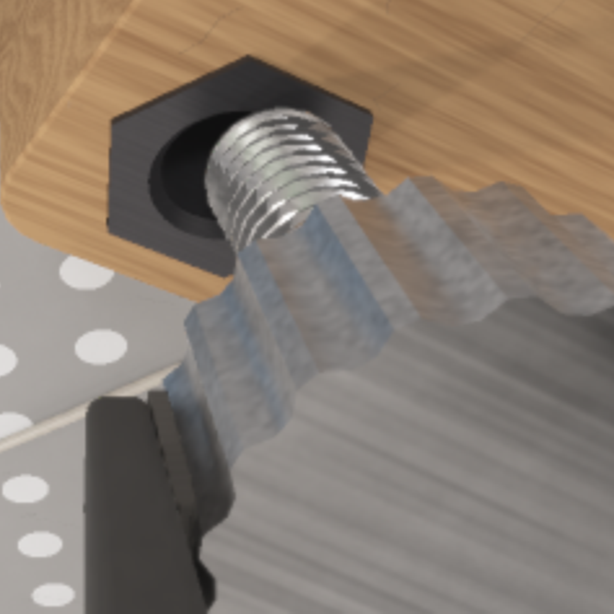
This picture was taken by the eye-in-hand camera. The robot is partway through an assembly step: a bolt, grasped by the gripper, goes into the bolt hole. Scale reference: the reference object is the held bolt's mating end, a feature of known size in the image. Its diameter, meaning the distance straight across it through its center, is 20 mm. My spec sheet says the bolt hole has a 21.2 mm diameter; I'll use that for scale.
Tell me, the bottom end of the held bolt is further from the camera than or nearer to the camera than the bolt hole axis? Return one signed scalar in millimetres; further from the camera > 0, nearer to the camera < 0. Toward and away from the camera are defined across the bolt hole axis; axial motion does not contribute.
-5
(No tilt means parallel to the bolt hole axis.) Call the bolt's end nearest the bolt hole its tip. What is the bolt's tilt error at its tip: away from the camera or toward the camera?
The tip is off by 15° away from the camera.
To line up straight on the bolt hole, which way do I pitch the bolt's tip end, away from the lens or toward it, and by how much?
Toward the lens, 15°
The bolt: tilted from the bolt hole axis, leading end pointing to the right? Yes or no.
No
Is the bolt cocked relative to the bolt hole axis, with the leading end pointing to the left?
Yes
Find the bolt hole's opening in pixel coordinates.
(236, 177)
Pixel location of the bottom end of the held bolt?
(275, 171)
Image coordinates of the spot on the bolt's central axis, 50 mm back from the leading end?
(412, 408)
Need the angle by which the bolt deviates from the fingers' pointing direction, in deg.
0°
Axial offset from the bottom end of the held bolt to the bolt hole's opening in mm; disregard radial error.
6 mm
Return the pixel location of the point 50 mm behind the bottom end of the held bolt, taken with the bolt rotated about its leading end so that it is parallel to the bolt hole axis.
(386, 516)
